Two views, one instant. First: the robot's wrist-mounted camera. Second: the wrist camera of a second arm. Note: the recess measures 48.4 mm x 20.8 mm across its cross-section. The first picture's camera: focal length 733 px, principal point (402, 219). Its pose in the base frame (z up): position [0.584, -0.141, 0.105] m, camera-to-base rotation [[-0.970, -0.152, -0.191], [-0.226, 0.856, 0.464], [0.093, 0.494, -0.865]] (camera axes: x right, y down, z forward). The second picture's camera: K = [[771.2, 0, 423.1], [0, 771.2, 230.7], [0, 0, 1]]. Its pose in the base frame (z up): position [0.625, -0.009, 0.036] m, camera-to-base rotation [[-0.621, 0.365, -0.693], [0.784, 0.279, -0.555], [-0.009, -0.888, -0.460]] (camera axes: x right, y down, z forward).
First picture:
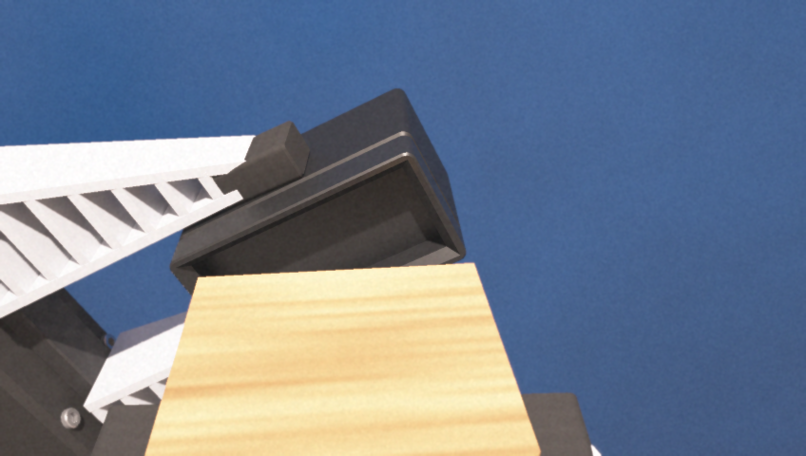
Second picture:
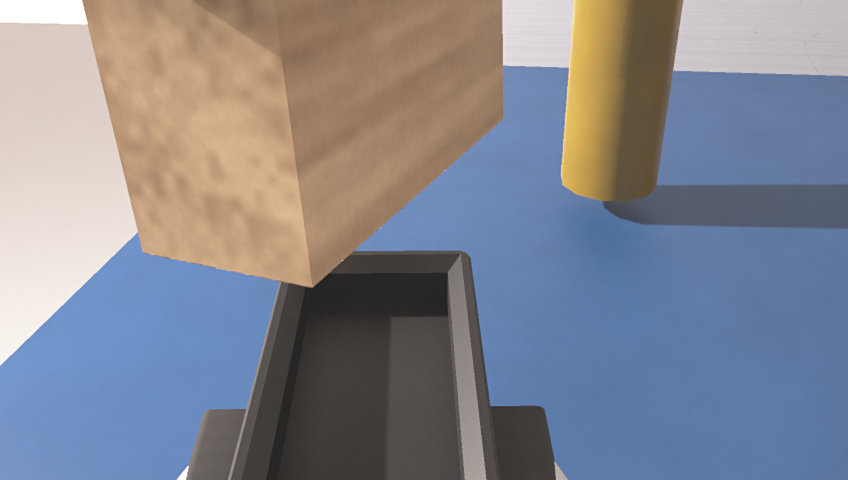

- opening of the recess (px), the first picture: (318, 261)
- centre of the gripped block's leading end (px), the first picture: (340, 315)
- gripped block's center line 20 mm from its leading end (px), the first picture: (342, 390)
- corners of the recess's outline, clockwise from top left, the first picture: (189, 271), (402, 172), (447, 251), (245, 340)
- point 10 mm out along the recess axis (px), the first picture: (316, 291)
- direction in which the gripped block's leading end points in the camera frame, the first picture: [-0.09, -0.45, 0.89]
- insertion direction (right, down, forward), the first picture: [-0.06, -0.52, 0.85]
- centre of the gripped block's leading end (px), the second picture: (354, 176)
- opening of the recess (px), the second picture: (370, 368)
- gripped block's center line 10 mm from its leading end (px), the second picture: (345, 89)
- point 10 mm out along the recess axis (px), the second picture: (368, 300)
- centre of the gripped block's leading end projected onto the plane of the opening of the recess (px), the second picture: (361, 337)
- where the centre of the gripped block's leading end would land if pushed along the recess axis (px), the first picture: (342, 244)
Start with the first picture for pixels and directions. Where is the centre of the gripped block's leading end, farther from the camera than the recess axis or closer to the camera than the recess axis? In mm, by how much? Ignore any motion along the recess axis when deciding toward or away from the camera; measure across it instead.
4.4 mm closer
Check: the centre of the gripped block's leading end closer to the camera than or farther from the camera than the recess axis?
closer
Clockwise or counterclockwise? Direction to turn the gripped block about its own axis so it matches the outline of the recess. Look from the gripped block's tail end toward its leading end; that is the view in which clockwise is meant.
counterclockwise
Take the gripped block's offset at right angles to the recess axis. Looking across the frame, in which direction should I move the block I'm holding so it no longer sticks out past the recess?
To the left.
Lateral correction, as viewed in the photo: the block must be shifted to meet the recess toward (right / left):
Left
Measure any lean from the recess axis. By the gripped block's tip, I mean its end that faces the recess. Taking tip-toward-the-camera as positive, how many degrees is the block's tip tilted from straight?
-5 degrees
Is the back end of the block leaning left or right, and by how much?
Right, 2°
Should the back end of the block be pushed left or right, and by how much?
Left, 2°
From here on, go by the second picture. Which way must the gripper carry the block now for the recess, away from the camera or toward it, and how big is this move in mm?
Toward the camera, 6.2 mm.
